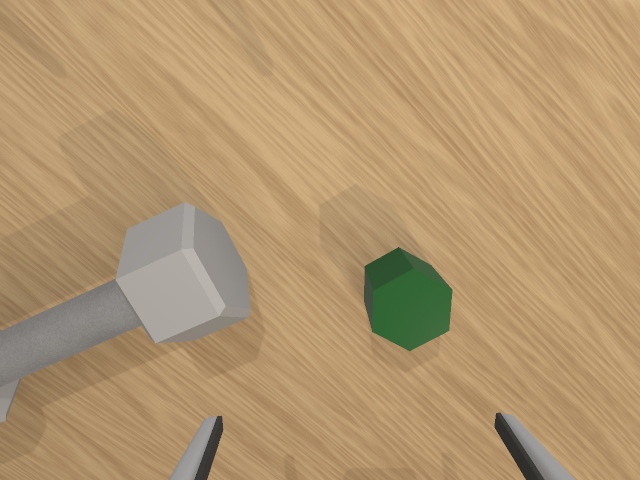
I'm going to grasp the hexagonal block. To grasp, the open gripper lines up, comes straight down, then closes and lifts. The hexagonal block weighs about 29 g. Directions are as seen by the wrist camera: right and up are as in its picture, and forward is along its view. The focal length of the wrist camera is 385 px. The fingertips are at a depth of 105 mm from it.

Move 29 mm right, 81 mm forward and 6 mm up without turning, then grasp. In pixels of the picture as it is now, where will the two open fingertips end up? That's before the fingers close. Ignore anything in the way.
(326, 330) and (479, 328)

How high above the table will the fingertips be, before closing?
17 mm

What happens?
A finger catches its edge, and pushes it aside.

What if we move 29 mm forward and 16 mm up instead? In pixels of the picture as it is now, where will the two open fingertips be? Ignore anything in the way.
(243, 337) and (457, 335)

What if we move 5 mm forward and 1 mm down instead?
(227, 417) and (486, 415)
